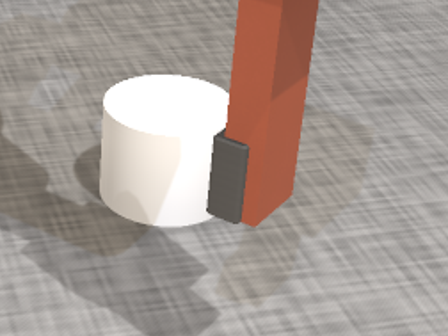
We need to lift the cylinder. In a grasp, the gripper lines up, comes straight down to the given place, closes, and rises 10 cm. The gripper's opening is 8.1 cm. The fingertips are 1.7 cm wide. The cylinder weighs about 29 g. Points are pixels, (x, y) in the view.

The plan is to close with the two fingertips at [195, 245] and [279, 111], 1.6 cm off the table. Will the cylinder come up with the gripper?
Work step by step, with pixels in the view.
Way in: clear.
The fingers overlap it by 1.3 cm from their tips.
They only catch its edge, so the first finger pushes it aside.
Answer: No.
